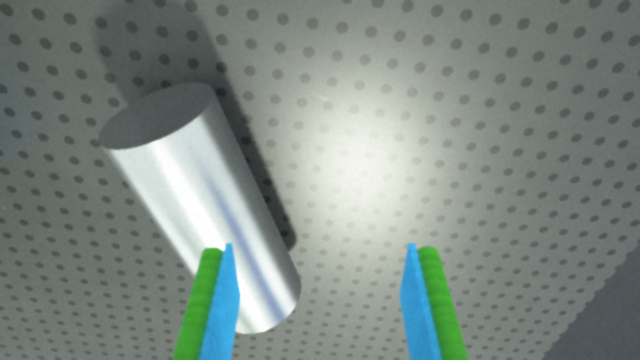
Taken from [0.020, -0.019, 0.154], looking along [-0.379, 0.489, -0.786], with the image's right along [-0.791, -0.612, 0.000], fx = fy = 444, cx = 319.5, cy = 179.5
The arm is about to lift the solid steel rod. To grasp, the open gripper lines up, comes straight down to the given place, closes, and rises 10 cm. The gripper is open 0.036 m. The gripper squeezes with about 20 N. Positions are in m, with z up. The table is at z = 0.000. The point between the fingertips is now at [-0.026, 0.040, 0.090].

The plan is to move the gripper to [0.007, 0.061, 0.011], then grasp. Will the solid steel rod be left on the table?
Yes
